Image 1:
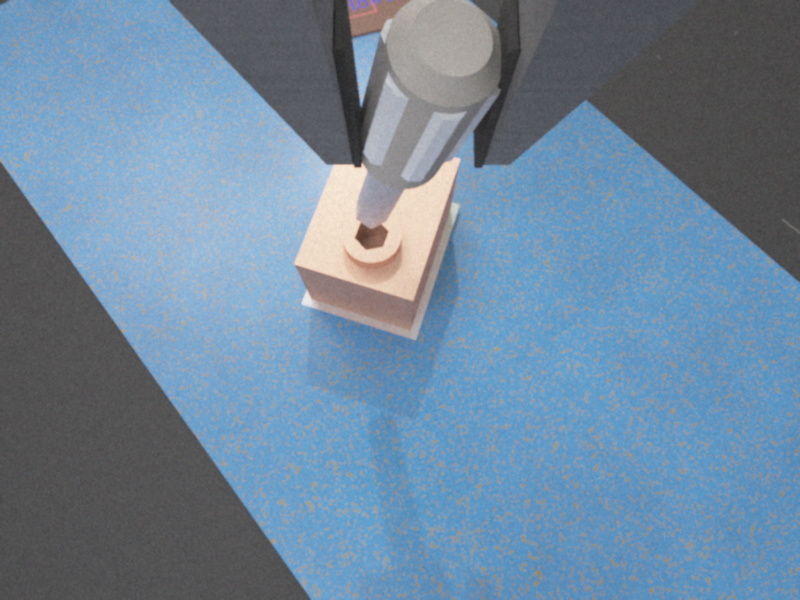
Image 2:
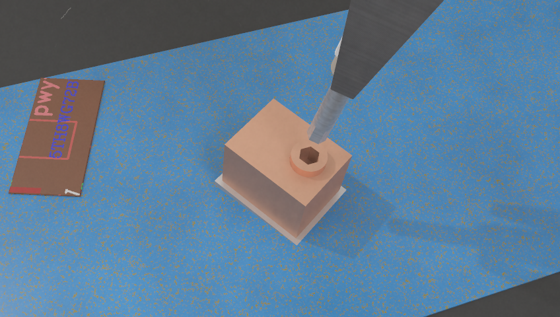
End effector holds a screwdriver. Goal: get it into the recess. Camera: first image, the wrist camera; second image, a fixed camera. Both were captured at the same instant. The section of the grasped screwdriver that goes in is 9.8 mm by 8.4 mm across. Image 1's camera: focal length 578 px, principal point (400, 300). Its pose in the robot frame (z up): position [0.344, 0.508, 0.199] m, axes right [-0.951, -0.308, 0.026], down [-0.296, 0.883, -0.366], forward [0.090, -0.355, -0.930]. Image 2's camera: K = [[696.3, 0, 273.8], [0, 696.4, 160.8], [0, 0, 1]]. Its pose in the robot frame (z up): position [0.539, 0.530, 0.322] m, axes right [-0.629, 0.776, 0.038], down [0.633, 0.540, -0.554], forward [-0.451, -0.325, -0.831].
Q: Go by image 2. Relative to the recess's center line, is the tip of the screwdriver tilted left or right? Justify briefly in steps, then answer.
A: Tip at (315, 136)
30 mm back along its center line: (338, 93)
If it were straight, that would be at (326, 99)
The difference has a component of 11.1 px right
At about 2.32 px/mm, that's 11.1 / 2.32 = 4.8 mm
Its rear end leans asin(4.8 / 30) = 9° that way, so its tip points left
Final answer: Left

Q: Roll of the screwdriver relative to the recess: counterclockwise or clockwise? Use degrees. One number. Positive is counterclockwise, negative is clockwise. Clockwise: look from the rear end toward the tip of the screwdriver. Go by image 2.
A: 18

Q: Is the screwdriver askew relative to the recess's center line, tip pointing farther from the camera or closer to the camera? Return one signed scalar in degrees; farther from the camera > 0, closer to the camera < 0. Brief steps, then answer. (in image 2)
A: Tip at (315, 136)
30 mm back along its center line: (338, 93)
If it were straight, that would be at (326, 99)
The difference has a component of 9.4 px farther from the camera
At about 1.84 px/mm, that's 9.4 / 1.84 = 5.1 mm
Its rear end leans asin(5.1 / 30) = 10° that way, so its tip points closer to the camera
Final answer: -10

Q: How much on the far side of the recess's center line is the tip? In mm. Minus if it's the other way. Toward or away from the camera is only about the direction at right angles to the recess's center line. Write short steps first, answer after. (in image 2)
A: Image 2: tip at (315, 136), recess at (309, 155)
Image 1: tip at (371, 212), recess at (371, 234)
Let g be the gap along the axis, d the offset away from image 2's camera, and s the offset to the right in image 2
s ≈ 0.6 mm
In image 2 it looks 9.2 mm out along the axis: 0.54 g + 0.84 d = 9.2
In image 1 it looks 0.5 mm across the axis (right is positive): 1.0 d = 0.5
Solving: g = 16.3 mm, d = 0.5 mm
Final answer: 0.5
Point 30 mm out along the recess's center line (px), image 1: (366, 186)
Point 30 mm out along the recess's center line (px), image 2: (318, 120)
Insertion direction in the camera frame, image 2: [-0.10, 0.51, 0.85]
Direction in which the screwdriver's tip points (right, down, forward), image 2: [-0.29, 0.59, 0.75]
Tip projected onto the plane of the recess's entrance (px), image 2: (310, 154)
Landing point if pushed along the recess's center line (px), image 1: (373, 236)
